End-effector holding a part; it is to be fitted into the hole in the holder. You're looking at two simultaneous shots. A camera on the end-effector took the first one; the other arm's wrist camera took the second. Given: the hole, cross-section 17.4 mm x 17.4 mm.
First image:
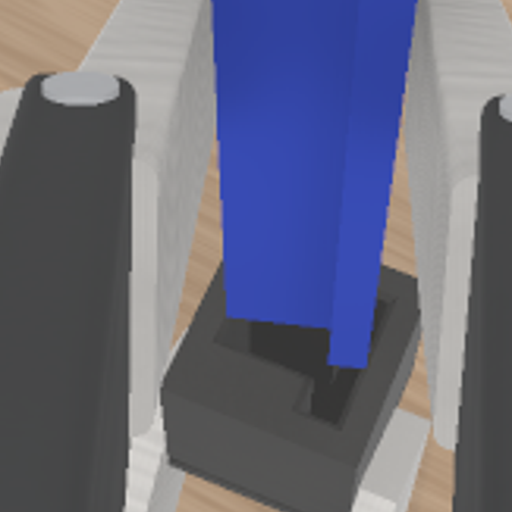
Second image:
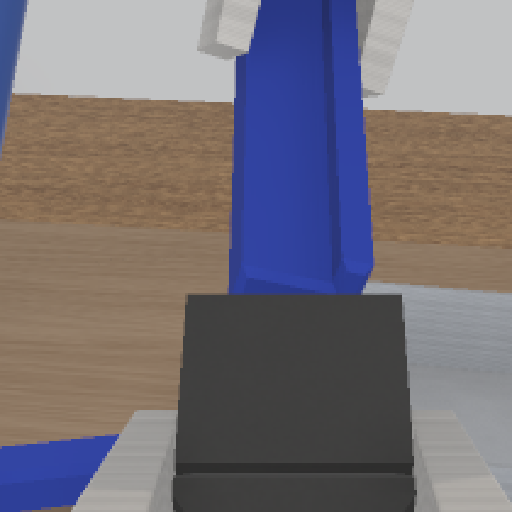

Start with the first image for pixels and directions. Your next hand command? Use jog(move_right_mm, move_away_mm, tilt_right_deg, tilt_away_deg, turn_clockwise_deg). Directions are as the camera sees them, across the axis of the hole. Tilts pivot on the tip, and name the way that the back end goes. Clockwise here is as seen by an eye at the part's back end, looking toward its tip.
jog(-0.1, 0.0, 1, 0, 16)
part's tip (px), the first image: (302, 297)
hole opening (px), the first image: (299, 334)
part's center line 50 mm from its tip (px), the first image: (312, 83)
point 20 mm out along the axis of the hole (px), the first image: (303, 268)
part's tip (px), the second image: (295, 303)
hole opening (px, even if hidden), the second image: (294, 368)
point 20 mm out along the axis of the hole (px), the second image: (294, 262)
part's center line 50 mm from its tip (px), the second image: (292, 82)
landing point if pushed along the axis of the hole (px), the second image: (295, 368)
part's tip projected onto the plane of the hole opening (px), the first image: (299, 335)
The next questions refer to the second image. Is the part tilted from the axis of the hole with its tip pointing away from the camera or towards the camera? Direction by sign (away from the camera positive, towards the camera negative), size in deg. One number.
0
